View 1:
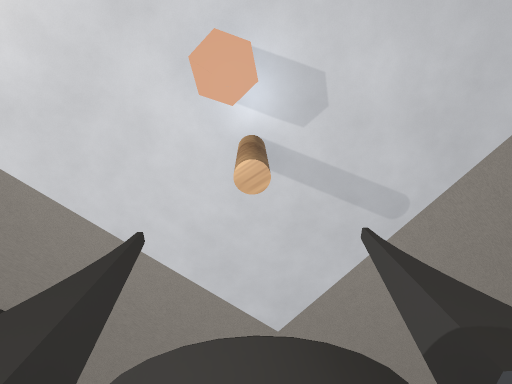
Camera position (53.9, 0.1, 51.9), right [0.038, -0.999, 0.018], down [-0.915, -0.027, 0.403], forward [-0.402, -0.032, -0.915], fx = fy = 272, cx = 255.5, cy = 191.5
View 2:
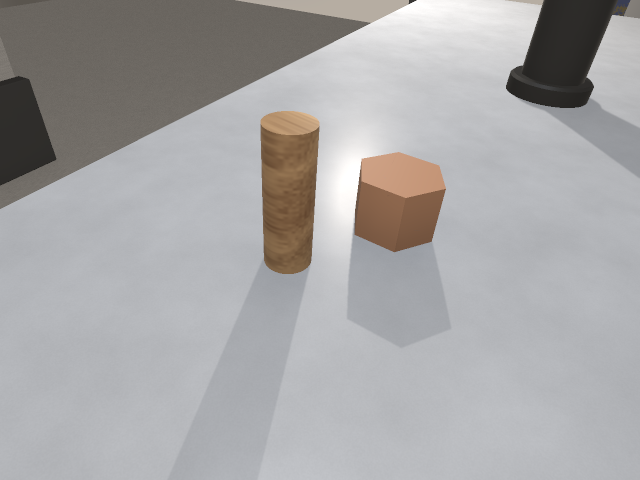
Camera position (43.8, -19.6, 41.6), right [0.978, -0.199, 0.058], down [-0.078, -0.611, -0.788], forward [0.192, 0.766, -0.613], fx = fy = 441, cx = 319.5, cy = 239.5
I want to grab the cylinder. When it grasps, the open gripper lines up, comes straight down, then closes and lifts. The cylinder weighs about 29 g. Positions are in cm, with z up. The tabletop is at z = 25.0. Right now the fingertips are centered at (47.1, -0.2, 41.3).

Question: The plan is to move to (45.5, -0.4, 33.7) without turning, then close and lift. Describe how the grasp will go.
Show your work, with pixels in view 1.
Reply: Open fingertips: (186, 197) and (320, 195)
Their height above the table: 8.7 cm
Way in: clear.
Between the pads: nothing. They close 0.4 cm short of it.
Answer: The fingers miss it, and close on air.
